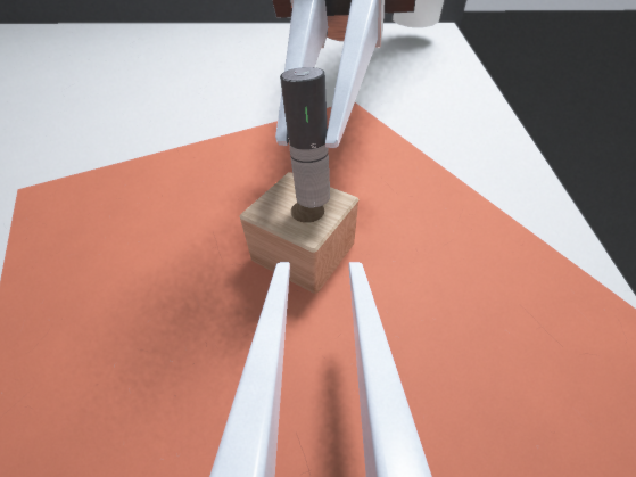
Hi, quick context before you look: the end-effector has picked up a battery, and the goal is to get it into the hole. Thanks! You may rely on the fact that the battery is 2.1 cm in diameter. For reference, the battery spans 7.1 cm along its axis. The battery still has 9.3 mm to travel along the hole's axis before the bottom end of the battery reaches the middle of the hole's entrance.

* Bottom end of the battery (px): (313,197)
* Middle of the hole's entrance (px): (307,210)
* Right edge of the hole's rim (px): (324,210)
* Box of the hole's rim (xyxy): [290, 199, 324, 222]
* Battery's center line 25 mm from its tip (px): (310,161)
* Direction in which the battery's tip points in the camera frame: [0.07, 0.72, 0.69]
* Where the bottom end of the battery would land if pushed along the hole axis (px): (313,208)
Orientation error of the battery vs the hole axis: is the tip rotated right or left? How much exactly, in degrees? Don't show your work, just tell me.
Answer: 2 degrees right
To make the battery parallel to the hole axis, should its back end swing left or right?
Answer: Right
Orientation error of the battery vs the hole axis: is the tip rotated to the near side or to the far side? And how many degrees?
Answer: 4 degrees to the near side
